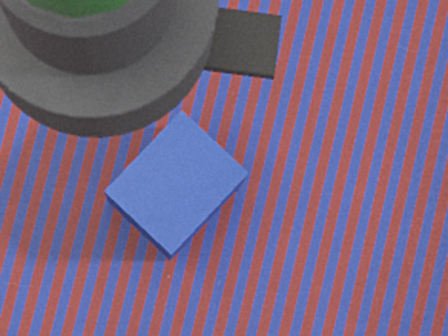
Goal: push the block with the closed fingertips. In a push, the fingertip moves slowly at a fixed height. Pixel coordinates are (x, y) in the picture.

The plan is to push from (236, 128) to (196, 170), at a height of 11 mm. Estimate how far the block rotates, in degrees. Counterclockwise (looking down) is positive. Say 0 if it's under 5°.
0
